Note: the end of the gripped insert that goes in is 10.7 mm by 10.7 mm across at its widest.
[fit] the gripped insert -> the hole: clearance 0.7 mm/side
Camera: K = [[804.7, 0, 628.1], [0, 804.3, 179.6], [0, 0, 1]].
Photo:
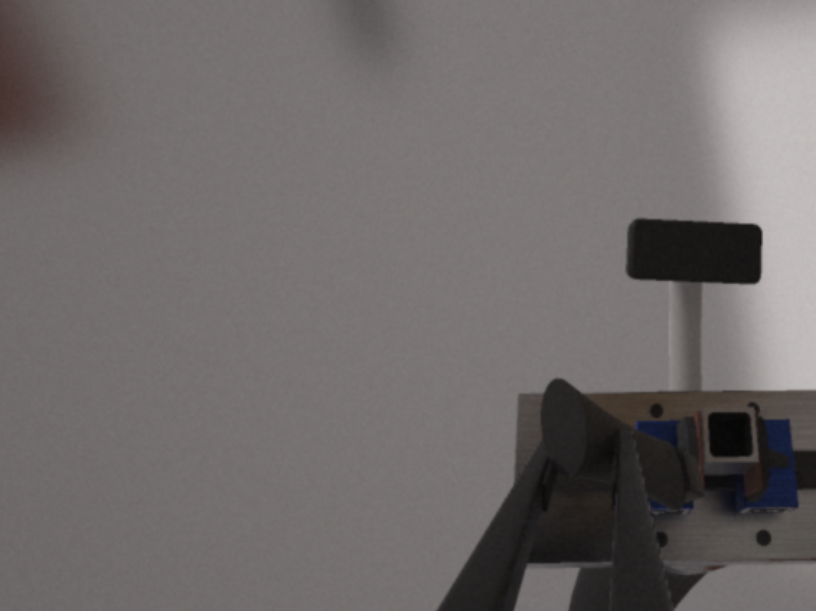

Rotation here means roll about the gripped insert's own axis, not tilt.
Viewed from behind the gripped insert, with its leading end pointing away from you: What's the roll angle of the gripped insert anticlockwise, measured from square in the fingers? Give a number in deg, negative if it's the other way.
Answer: +11.1
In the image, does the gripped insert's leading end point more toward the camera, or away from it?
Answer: away
